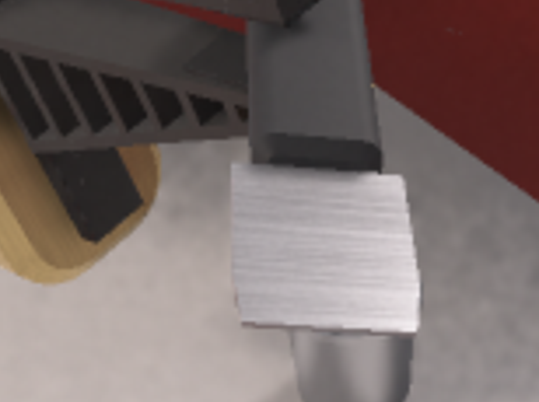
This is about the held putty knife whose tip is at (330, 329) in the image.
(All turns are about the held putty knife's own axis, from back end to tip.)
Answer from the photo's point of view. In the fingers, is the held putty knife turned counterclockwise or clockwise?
clockwise

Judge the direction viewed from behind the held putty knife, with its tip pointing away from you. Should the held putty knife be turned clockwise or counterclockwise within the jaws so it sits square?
clockwise

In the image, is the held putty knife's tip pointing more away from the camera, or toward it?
toward

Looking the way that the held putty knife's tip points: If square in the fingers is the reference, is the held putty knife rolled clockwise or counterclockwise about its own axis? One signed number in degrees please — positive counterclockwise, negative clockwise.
24.3

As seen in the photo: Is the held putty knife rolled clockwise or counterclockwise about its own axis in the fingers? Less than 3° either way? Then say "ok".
clockwise
